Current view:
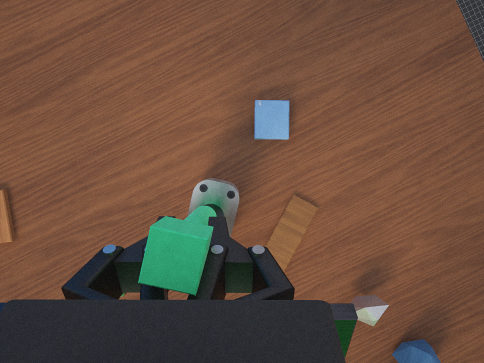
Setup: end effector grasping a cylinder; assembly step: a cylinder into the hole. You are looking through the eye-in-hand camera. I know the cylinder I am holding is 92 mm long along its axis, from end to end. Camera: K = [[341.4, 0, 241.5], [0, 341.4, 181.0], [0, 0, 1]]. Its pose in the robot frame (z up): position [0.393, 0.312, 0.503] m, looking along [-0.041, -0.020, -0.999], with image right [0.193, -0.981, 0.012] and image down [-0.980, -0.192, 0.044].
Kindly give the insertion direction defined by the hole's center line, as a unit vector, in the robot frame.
[0.00, 0.00, -1.00]
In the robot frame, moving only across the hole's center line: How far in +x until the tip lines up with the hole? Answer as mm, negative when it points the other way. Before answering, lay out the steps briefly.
Move right ≈ 3.5 mm, along [0.19, -0.98, 0.00]
Move down in the image ≈ 0.0 mm, along [-0.98, -0.19, 0.00]
x: 3.5 × 0.19 + 0.0 × -0.98 = 0.7 mm
Answer: +0.7
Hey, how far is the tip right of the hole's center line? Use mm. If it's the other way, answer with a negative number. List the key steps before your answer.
Tip at (204, 217), hole at (210, 217)
Gap along the axis ≈ 2.2 mm
Pushed straight in, it lands at (204, 217)
Its miss has a component of 6.0 px left
Scale that way ≈ 1.73 px/mm
Offset = 6.0 / 1.73 = 3.5 mm
Answer: -3.5
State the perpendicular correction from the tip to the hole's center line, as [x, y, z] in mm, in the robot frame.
[0.7, -3.4, 0.0]
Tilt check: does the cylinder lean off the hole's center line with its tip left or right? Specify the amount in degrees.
0°
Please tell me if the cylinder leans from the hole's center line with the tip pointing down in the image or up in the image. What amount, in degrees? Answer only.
0°
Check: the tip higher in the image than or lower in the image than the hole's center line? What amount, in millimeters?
0.0 mm
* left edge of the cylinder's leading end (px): (192, 217)
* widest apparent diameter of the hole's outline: 27 px
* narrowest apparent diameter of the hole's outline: 27 px
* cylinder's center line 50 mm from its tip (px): (192, 234)
